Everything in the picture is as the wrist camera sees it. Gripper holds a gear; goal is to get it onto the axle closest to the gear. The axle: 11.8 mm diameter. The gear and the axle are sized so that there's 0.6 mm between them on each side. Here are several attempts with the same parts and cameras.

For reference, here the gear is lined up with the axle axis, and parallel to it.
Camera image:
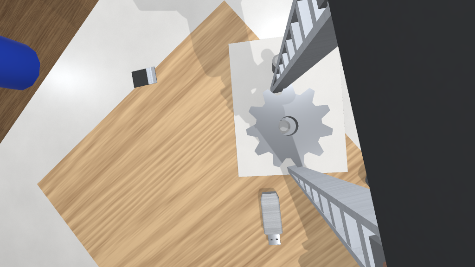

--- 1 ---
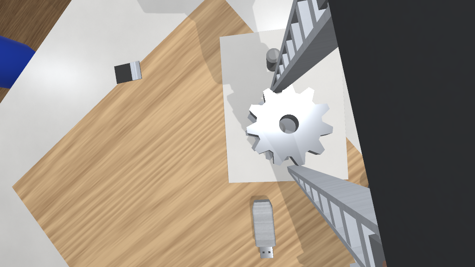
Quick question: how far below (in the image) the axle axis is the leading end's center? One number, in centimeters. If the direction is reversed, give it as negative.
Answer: -0.14
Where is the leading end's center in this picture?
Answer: (286,127)
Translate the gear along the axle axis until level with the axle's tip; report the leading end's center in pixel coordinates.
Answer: (285,127)
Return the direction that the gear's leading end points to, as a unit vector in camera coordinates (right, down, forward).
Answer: [0.11, 0.11, 0.99]
